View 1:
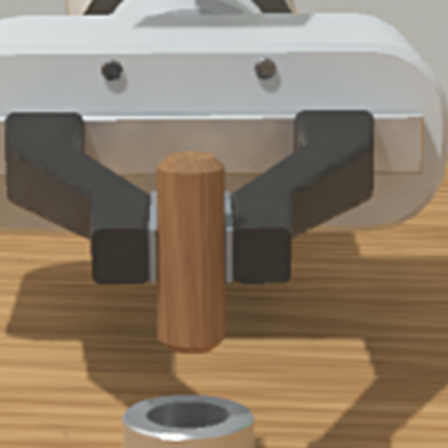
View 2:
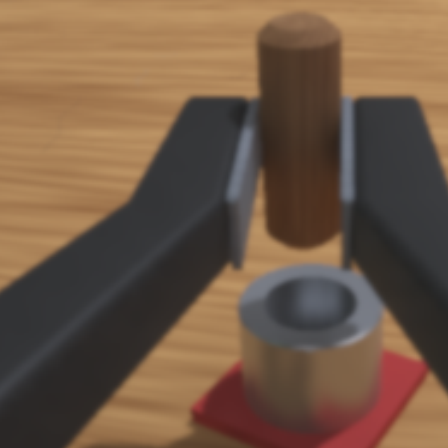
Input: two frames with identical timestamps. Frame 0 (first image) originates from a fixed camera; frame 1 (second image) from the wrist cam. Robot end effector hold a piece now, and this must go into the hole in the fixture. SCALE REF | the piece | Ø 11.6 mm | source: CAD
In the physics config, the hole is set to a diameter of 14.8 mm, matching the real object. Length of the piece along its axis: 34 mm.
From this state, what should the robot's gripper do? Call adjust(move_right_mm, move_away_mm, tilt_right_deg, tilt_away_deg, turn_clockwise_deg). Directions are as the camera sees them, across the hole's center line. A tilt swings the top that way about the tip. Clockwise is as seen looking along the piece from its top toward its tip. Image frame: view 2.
adjust(0.7, -0.1, 0, 0, 0)

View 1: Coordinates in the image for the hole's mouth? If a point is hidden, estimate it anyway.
(188, 414)

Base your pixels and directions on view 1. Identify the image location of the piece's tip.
(191, 347)

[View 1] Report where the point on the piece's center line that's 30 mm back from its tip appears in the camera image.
(190, 178)

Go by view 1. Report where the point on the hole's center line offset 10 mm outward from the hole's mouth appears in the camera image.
(187, 360)

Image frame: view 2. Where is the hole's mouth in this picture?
(310, 302)

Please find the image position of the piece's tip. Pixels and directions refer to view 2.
(304, 236)

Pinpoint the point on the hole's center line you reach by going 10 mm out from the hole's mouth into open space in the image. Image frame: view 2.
(309, 249)

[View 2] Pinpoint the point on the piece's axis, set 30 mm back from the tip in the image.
(299, 48)

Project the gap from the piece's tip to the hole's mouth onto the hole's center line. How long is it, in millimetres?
12.3 mm

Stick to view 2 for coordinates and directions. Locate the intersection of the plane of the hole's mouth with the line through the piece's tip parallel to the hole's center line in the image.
(305, 302)

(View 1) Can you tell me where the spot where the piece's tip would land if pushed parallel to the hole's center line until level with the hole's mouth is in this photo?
(192, 415)

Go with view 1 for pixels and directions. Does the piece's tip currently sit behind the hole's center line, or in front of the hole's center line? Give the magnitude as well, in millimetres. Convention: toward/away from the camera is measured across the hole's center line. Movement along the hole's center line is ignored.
in front, 0.1 mm
